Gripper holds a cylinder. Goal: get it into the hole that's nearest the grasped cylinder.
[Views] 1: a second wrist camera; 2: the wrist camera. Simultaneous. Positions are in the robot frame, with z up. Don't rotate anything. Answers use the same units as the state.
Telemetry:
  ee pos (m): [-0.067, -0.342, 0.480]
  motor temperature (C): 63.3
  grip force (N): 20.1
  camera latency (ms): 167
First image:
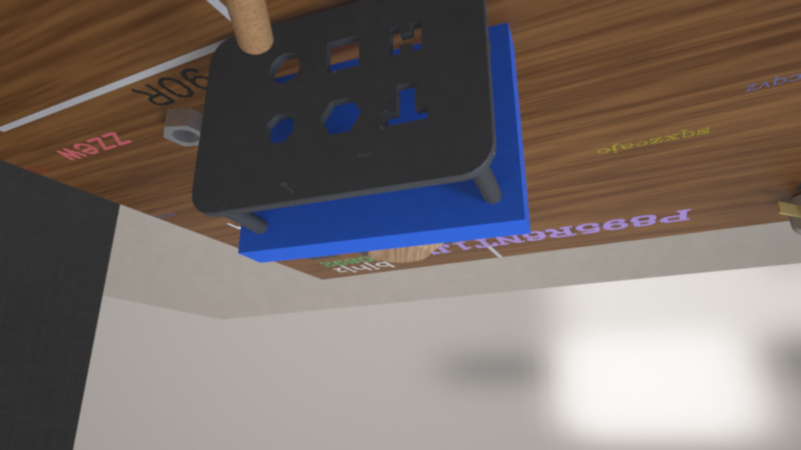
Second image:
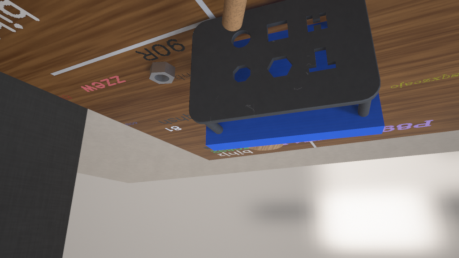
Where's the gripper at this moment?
[-0.067, -0.342, 0.480]
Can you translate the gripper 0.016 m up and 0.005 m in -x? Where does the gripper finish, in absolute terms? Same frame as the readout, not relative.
[-0.072, -0.342, 0.496]
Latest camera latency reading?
167 ms
